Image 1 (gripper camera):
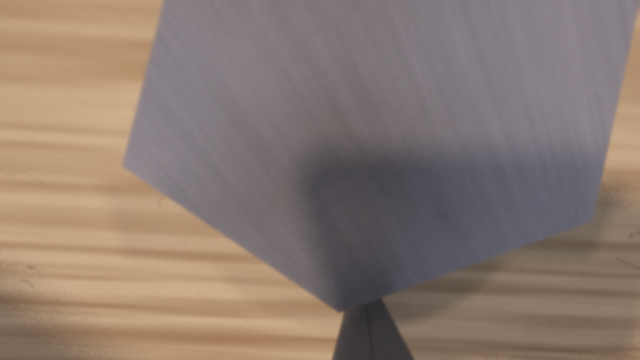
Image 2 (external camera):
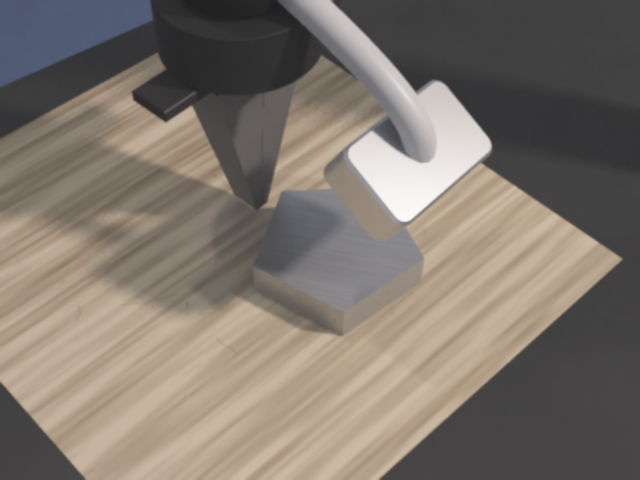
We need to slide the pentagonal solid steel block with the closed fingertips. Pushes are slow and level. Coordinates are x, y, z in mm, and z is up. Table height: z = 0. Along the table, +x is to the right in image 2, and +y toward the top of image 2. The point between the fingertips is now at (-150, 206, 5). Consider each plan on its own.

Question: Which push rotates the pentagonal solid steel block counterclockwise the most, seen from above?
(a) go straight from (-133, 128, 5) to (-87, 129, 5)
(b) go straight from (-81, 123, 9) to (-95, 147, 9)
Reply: (a)

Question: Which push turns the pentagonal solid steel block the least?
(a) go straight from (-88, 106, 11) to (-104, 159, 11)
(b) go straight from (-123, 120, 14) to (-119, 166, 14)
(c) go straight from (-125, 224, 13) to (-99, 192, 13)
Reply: (a)

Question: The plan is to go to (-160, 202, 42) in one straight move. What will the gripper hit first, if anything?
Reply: Nothing

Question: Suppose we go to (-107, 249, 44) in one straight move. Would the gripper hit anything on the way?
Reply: No.
